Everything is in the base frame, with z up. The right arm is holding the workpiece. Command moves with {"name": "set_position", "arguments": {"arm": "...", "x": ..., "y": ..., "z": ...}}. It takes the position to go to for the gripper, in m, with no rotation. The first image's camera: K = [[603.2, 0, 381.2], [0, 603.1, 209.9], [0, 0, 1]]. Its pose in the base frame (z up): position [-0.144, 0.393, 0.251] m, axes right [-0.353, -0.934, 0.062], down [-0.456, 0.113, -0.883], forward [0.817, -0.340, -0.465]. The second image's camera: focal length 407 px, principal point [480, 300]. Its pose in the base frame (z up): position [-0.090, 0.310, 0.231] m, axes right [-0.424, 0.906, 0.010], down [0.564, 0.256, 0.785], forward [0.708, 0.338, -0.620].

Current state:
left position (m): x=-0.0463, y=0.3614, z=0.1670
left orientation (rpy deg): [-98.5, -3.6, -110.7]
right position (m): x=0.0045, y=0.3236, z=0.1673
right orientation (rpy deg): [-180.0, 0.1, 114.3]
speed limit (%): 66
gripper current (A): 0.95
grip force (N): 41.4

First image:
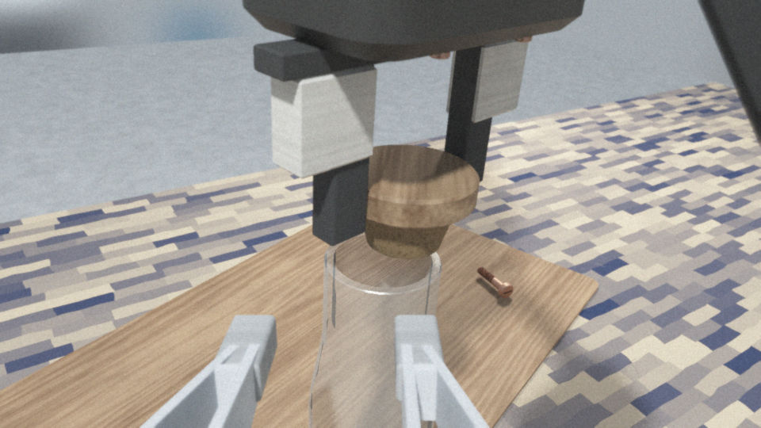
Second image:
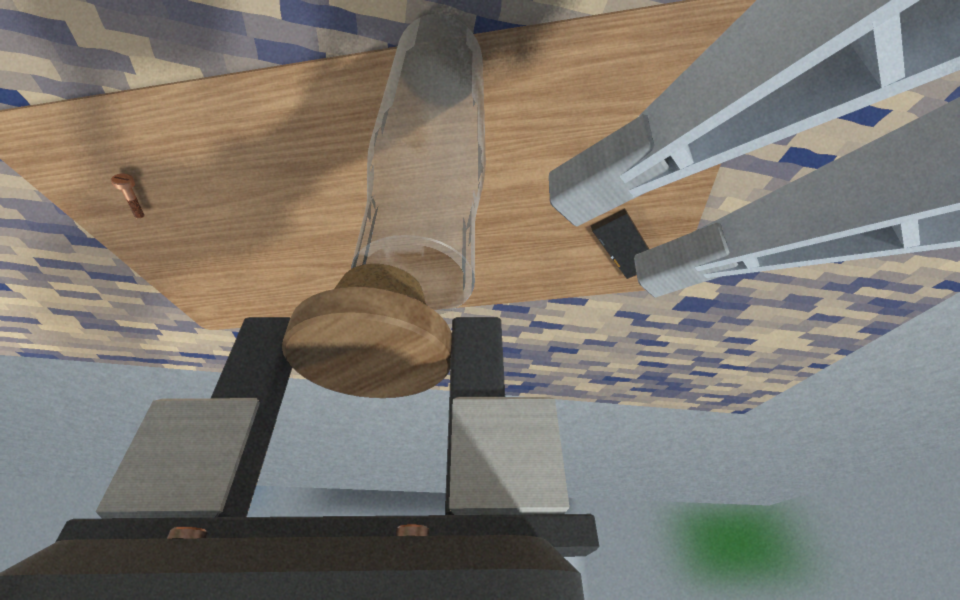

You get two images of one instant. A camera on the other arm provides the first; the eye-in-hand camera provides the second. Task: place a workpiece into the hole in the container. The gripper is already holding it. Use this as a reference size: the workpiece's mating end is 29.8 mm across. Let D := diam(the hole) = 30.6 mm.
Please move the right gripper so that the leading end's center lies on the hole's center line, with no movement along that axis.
{"name": "set_position", "arguments": {"arm": "right", "x": 0.0009, "y": 0.3316, "z": 0.1673}}

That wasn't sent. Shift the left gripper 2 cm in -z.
{"name": "set_position", "arguments": {"arm": "left", "x": -0.0463, "y": 0.3614, "z": 0.1470}}

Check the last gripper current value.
0.95 A
